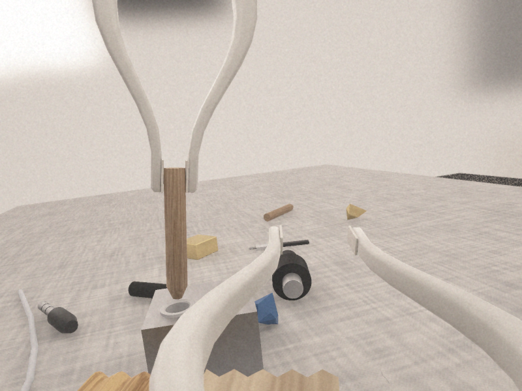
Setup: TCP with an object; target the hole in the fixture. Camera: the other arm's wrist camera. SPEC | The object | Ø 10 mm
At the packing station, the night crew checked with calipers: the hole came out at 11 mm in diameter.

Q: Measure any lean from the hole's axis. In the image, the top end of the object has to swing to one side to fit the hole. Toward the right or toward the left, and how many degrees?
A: Toward the left, 7°

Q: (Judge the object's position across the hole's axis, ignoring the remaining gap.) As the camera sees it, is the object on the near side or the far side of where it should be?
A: the far side

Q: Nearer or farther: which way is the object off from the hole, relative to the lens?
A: Farther
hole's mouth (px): [177, 306]
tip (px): [177, 297]
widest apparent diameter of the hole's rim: 25 px
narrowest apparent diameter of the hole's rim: 10 px
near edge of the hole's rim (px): [178, 311]
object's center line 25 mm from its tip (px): [176, 247]
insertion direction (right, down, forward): [0.10, 0.98, 0.17]
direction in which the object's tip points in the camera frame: [0.00, 0.99, 0.11]
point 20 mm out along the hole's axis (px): [171, 265]

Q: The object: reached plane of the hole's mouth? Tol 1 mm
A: yes
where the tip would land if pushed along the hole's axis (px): [177, 298]
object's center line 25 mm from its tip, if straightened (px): [170, 248]
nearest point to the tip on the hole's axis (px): [177, 305]
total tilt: 7°
